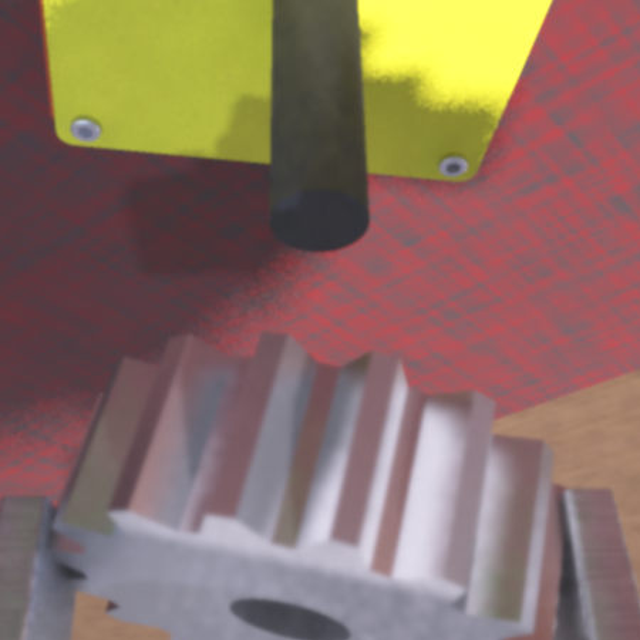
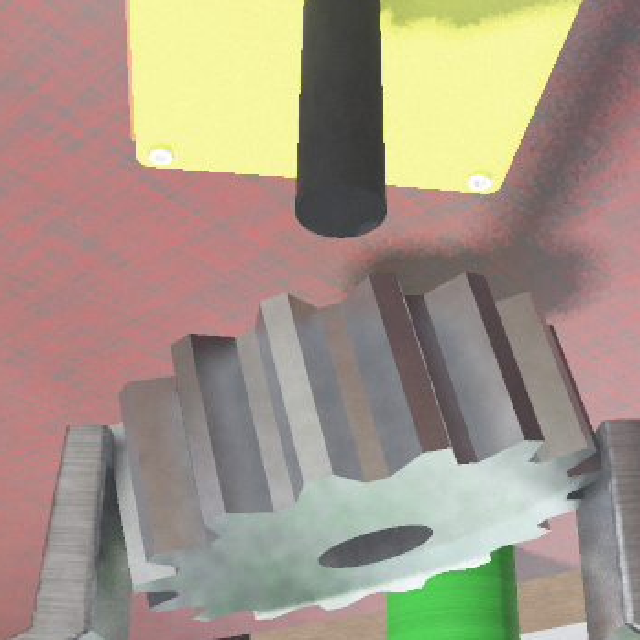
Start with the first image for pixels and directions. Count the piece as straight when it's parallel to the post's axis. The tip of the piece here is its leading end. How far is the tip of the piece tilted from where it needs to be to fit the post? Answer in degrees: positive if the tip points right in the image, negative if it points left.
+14°
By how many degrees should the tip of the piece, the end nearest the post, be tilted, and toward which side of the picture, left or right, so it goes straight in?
14° to the left
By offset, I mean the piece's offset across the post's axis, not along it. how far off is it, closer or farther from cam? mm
farther, 6 mm
